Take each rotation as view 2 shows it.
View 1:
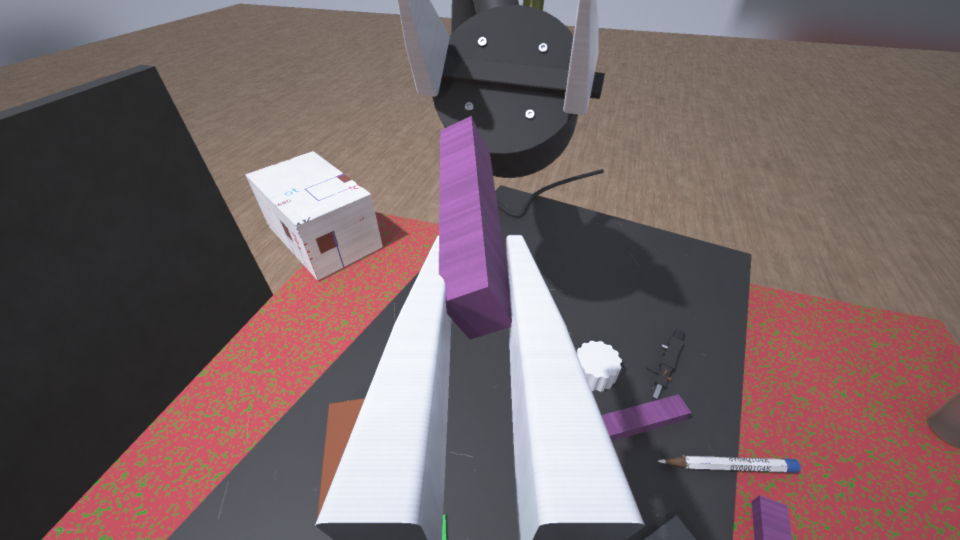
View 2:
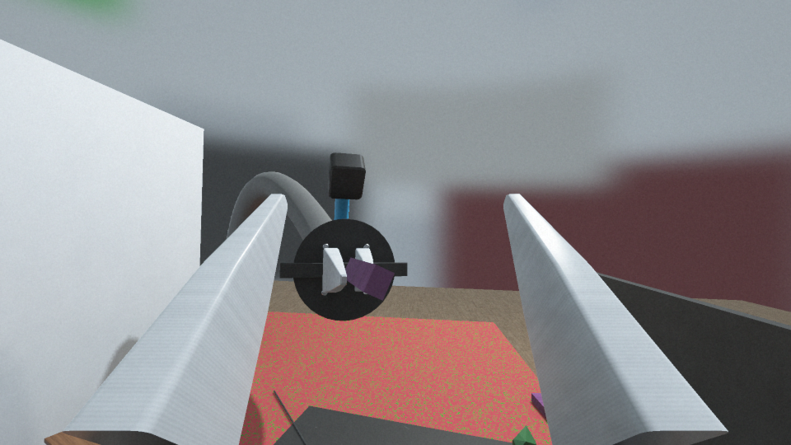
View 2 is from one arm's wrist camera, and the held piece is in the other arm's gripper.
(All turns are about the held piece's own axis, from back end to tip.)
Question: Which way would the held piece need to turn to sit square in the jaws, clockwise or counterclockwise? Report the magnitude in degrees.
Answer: counterclockwise, 24°
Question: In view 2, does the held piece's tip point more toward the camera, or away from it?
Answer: toward
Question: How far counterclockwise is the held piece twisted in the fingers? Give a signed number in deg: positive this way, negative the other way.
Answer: -24
